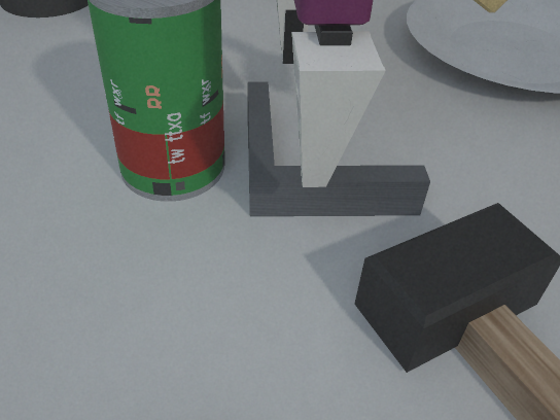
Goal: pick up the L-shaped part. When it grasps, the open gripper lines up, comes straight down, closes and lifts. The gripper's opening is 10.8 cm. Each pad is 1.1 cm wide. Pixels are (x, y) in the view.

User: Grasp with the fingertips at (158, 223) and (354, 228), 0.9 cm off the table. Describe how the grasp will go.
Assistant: The fingers miss it, and close on air.
